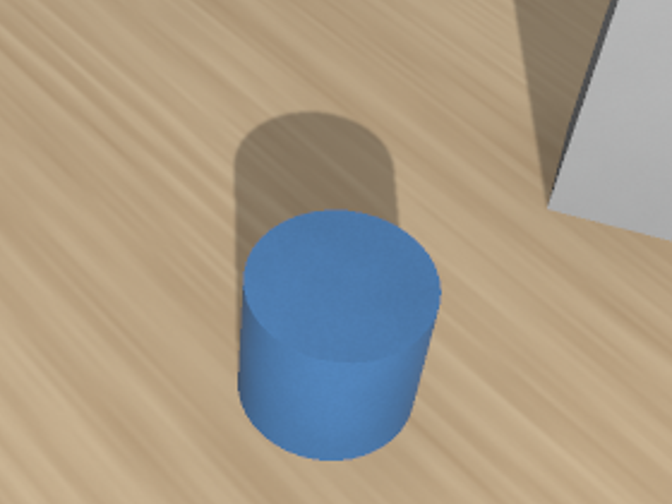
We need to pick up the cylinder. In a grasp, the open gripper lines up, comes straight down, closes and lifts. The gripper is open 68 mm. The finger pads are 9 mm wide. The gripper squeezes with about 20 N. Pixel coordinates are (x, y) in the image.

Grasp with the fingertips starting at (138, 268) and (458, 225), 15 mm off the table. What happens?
The fingers miss it, and close on air.
